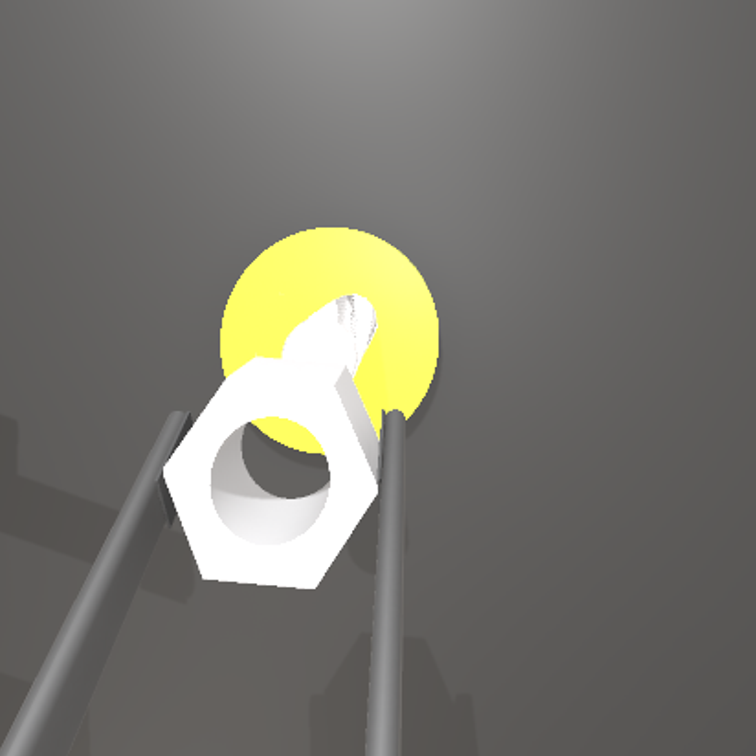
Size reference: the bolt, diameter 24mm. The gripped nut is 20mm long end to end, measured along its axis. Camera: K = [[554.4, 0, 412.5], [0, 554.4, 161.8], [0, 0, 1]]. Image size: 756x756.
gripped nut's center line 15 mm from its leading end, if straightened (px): (276,469)
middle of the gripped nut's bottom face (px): (292,443)
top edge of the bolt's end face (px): (320,320)
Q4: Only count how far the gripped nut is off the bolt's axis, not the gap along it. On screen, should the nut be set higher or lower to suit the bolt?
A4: higher
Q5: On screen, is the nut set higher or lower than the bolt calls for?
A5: lower
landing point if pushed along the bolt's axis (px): (317,404)
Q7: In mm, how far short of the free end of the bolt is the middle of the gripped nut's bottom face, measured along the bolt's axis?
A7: Unclear when looking along the axis: probably 21 to 40 mm. A side view would help.
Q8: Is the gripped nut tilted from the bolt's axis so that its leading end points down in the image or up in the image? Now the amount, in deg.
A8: 0 degrees
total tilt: 0 degrees
